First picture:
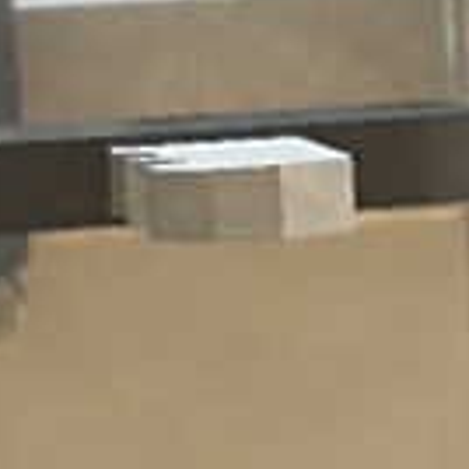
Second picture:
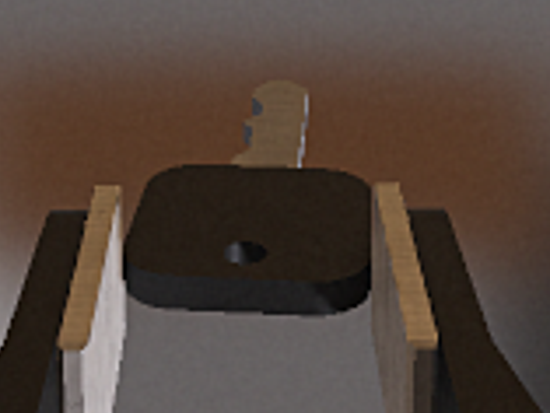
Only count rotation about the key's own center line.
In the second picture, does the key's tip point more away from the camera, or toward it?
Away
